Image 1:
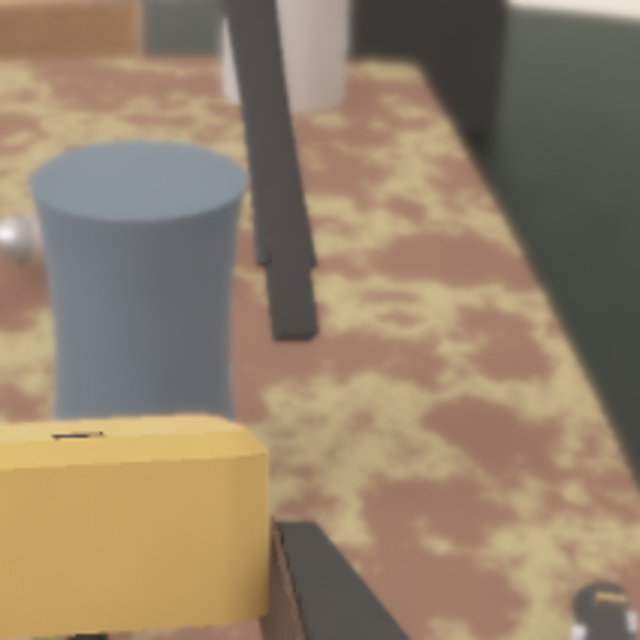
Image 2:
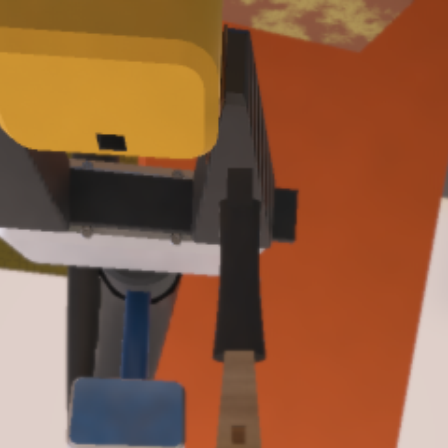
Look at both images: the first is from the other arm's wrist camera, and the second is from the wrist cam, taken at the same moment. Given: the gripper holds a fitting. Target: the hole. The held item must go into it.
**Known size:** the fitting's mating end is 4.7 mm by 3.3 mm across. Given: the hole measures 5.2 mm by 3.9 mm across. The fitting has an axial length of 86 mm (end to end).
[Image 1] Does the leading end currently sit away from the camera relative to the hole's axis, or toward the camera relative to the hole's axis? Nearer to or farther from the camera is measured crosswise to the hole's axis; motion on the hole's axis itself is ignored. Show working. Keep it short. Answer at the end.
Image 1: leading end at (296, 338), hole at (79, 435)
Image 2: leading end at (240, 175), hole at (111, 142)
Let g be the gap along the axis, d the offset away from image 1's camera, and s the offset to the right in image 1
s ≈ 24.2 mm
In image 1 it looks 10.2 mm out along the axis: 1.0 g + 0.1 d - 0.01 s = 10.2
In image 2 it looks 0.5 mm out along the axis: 0.75 g - 0.66 d - 0.02 s = 0.5
Solving: g = 9.5 mm, d = 9.3 mm
=> Away
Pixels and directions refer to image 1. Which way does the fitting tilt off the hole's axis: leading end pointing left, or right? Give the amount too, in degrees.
Right, 3°
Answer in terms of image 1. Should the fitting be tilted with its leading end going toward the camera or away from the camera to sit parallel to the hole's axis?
Away
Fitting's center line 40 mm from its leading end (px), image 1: (255, 42)
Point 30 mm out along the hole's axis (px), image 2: (97, 277)
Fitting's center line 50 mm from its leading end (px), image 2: (239, 372)
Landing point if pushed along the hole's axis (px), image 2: (241, 134)
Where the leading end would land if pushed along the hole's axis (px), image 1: (298, 421)
